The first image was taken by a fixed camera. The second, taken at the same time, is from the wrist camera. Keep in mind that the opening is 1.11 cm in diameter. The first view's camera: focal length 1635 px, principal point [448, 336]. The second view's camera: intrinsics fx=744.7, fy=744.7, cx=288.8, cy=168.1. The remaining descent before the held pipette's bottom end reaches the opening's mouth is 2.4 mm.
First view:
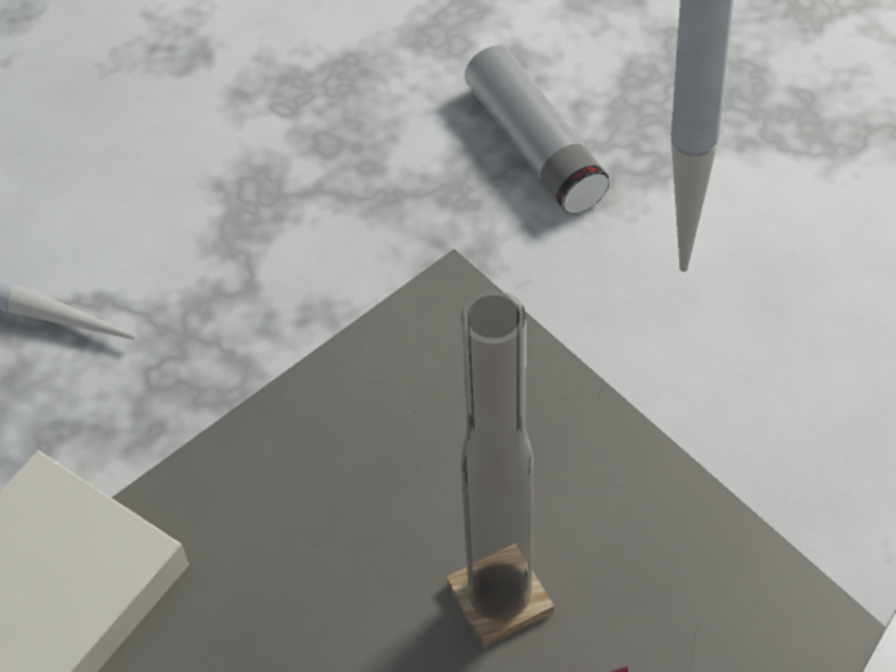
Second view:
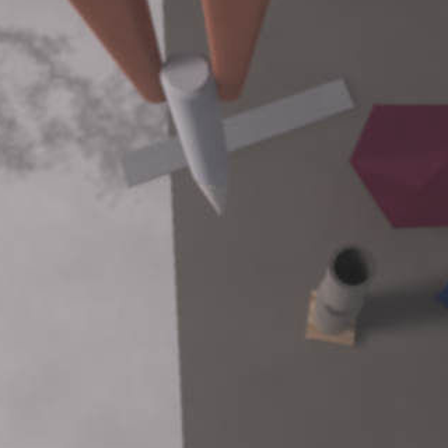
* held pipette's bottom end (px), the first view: [683, 268]
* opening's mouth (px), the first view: [493, 316]
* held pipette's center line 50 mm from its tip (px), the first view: [697, 111]
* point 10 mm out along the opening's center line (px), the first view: [492, 288]
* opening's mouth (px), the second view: [352, 266]
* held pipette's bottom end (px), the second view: [221, 211]
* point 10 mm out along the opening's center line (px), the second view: [355, 260]
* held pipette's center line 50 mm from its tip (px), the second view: [208, 159]
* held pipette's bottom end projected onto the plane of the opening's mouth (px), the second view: [222, 213]
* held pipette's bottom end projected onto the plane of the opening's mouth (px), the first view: [682, 275]
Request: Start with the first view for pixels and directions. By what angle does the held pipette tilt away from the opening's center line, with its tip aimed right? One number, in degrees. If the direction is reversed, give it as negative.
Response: 2
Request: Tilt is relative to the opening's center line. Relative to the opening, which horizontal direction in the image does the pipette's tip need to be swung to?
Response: Left
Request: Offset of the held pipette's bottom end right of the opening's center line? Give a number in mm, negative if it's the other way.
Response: 39.2
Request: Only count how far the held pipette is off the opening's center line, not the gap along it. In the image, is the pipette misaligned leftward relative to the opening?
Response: No
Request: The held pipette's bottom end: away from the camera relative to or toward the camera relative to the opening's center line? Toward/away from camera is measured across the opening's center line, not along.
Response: away
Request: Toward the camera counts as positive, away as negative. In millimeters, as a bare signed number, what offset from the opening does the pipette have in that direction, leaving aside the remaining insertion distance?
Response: -13.6
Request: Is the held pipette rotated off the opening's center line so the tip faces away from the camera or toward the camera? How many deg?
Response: away, 1 degree
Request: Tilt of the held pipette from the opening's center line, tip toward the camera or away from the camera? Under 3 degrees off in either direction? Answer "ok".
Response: ok
